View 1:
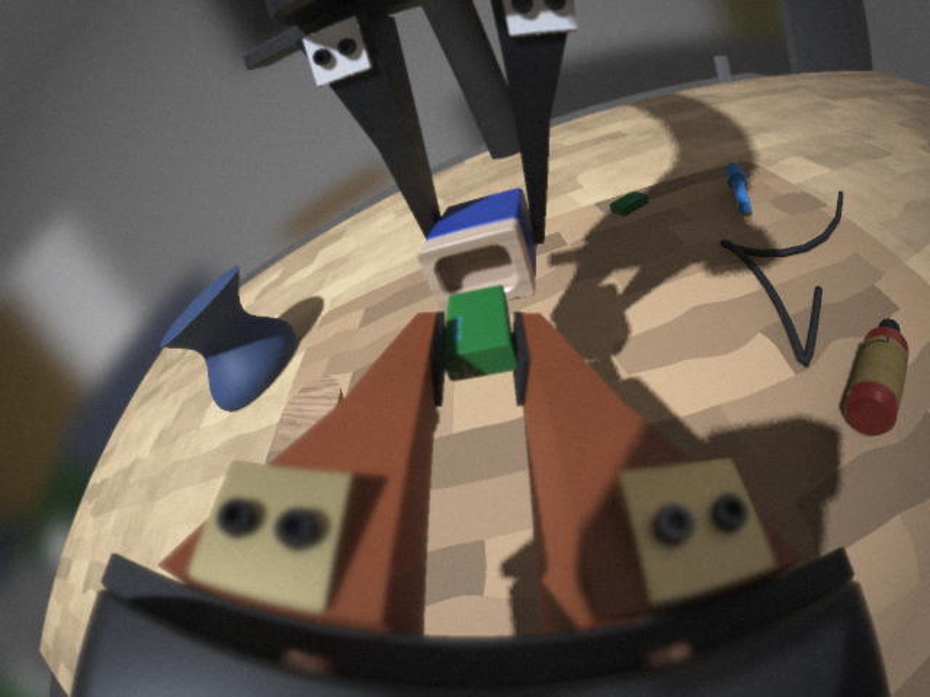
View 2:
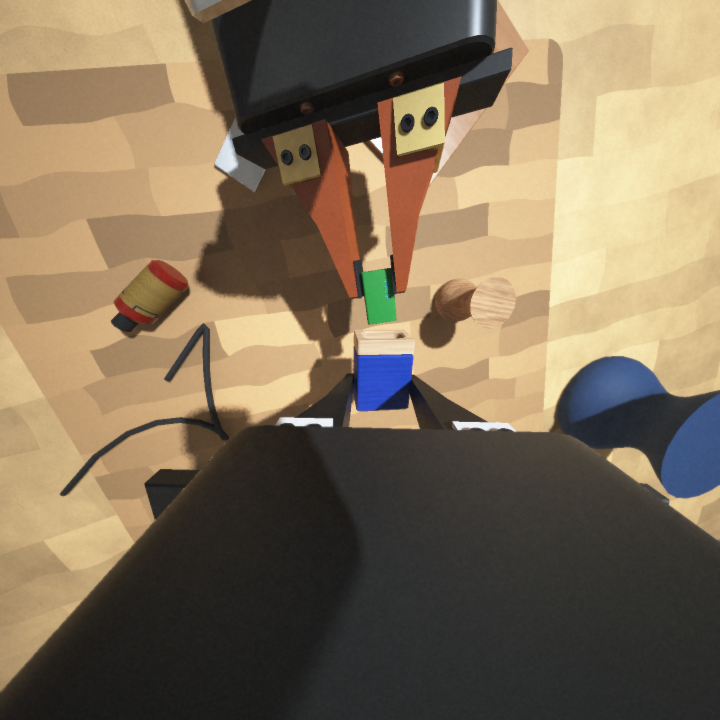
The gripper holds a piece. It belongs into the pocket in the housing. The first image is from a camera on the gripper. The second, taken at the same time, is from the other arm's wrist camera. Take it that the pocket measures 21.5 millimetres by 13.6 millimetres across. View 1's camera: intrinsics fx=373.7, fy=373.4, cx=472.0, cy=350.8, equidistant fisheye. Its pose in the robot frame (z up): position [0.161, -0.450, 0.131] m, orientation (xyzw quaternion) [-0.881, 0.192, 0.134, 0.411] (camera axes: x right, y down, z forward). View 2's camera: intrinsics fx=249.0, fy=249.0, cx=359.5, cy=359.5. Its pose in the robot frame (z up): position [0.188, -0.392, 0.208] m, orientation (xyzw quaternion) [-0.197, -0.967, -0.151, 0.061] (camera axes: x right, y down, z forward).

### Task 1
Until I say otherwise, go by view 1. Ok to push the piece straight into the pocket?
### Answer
Not yet. Swing the piece's back end 8.1° to the left and 4.8° further from the camera, pivoting on its tip. Twist it 5.2° anticlockwise, as seen from its back end. Shift the piece 3 mm to the left and 5 mm nearer to the camera. Then guide it straight in.

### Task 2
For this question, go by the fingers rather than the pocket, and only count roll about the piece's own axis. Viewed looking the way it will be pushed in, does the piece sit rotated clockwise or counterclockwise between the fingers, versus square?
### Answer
counterclockwise

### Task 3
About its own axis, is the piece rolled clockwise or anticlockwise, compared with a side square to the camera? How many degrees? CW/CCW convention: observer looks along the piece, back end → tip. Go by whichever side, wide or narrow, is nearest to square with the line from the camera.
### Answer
Anticlockwise, 12.0°

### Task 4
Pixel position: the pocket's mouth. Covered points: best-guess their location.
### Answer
[475, 274]

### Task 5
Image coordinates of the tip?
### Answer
[478, 301]

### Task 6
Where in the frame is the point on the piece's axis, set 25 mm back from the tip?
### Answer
[479, 359]

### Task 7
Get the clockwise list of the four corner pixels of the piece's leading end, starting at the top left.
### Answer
[447, 295], [503, 283], [508, 307], [454, 318]

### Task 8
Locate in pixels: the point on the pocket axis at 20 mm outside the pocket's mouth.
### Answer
[463, 314]

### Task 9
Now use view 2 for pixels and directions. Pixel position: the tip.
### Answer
[381, 321]

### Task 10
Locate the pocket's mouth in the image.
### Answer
[382, 334]

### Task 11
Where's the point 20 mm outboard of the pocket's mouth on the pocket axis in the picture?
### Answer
[384, 296]

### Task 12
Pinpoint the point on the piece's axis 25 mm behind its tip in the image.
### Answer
[376, 273]

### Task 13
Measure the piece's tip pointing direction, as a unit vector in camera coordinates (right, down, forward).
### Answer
[0.14, 0.92, 0.37]

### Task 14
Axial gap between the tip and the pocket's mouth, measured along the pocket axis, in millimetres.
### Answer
6 mm

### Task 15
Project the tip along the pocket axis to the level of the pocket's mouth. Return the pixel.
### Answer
[381, 331]

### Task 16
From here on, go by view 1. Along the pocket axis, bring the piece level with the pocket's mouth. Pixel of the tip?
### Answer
[481, 290]

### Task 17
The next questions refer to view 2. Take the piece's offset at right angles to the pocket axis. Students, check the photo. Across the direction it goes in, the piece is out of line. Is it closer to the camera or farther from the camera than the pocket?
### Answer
Farther

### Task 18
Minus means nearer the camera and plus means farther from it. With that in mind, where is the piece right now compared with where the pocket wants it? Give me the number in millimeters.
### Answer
+5 mm
